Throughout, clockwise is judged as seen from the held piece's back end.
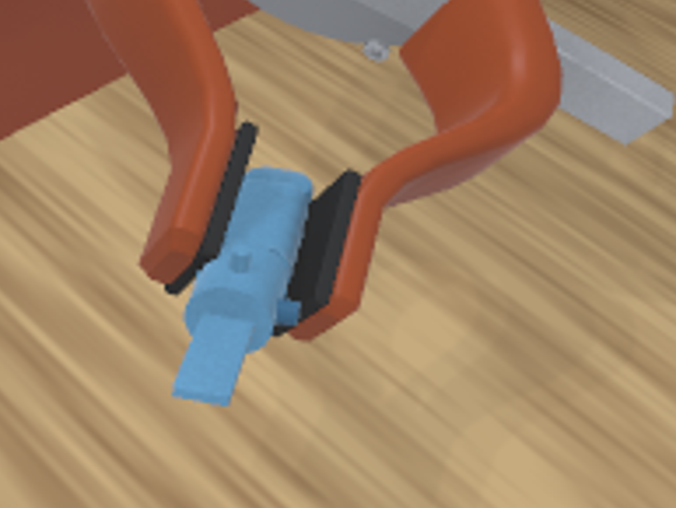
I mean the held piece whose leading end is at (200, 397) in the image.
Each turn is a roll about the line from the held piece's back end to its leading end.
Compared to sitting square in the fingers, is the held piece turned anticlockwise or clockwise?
Clockwise
